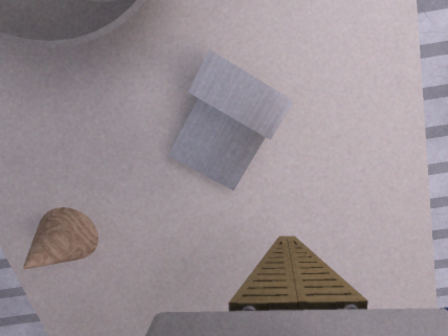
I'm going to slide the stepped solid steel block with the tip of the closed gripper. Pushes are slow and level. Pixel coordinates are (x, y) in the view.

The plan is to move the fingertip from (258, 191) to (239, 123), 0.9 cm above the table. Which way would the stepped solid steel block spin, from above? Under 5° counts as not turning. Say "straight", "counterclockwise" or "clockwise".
clockwise
